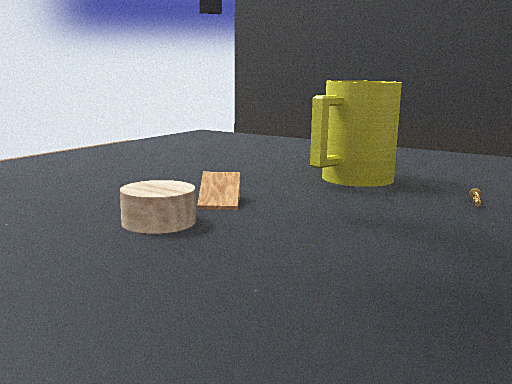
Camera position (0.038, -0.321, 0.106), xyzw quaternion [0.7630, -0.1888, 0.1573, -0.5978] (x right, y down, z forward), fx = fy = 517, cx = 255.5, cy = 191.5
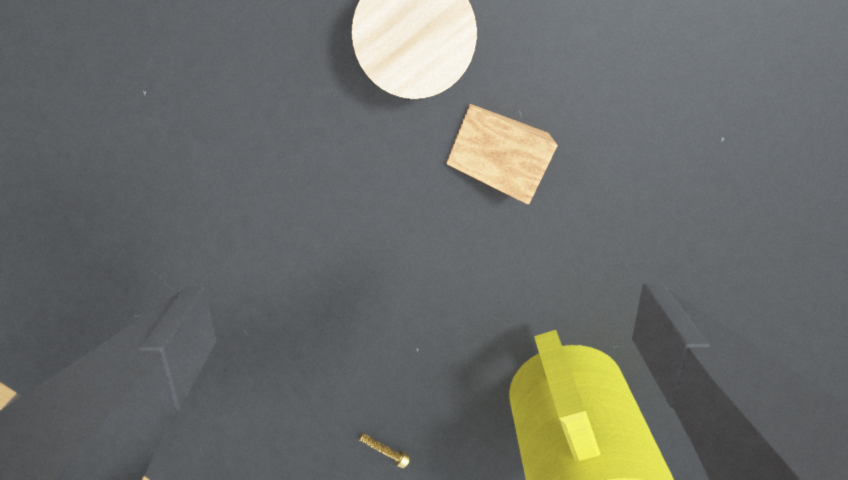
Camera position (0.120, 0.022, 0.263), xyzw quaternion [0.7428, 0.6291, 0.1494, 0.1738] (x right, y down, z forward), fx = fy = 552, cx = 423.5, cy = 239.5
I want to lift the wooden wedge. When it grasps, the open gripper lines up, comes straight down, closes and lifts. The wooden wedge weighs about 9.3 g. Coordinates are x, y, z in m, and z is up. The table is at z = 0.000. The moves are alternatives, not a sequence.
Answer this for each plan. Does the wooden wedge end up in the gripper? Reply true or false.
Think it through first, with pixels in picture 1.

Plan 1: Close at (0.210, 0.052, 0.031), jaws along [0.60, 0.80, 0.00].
Open fingertips: (205, 175) and (233, 151)
Their height above the table: 0.031 m
Way in: clear.
Between the pads: nothing. They close 0.010 m short of it.
Answer: false

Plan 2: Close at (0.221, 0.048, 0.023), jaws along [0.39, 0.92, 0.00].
Open fingertips: (232, 159) and (240, 186)
Their height above the table: 0.023 m
Way in: clear.
Between the pads: nothing. They close 0.002 m short of it.
Answer: false
